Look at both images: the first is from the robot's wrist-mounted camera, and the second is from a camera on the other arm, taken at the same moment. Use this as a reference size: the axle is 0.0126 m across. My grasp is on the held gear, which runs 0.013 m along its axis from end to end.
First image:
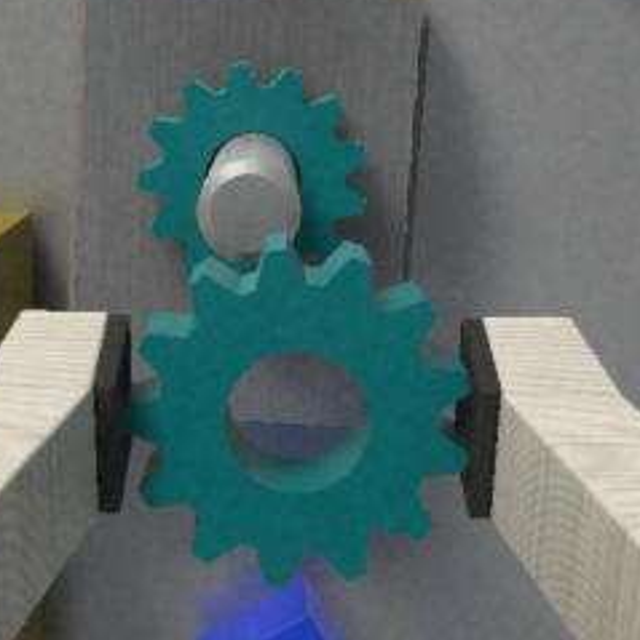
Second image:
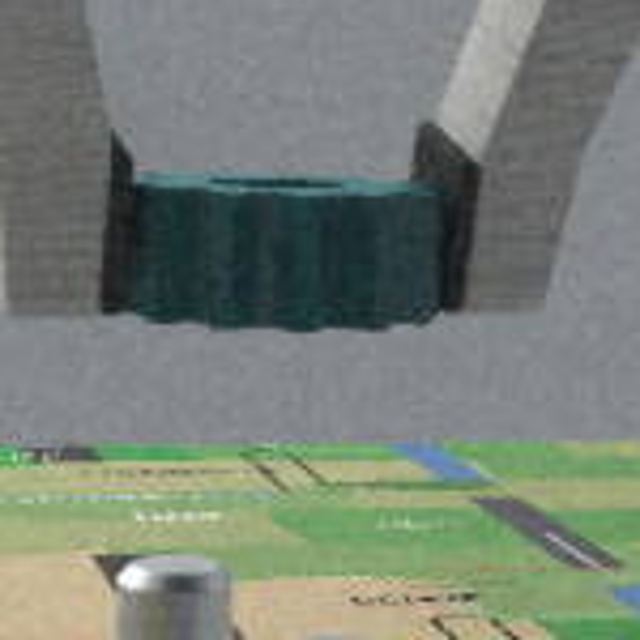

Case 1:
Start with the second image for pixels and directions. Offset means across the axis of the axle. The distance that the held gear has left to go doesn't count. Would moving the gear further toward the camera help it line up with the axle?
No

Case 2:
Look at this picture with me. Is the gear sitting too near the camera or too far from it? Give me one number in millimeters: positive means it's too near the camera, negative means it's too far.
+14 mm

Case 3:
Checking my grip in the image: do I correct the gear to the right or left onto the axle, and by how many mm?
Left, 9 mm

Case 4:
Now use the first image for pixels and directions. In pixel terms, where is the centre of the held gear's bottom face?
(295, 393)

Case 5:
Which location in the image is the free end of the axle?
(248, 213)

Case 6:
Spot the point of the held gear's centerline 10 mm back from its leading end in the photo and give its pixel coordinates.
(296, 415)

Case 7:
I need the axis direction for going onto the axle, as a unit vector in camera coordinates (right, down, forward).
[0.03, -0.20, 0.98]

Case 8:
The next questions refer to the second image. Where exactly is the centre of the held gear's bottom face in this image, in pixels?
(273, 311)

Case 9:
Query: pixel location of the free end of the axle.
(175, 564)

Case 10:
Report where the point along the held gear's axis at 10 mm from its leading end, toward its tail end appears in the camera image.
(276, 213)

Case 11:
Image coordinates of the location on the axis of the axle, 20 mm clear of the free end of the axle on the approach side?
(181, 382)

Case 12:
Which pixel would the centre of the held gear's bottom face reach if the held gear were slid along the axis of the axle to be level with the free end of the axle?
(264, 597)

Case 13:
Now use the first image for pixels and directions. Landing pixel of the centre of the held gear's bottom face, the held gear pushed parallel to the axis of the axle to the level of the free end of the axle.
(292, 341)

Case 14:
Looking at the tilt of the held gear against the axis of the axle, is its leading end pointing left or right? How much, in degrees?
0°
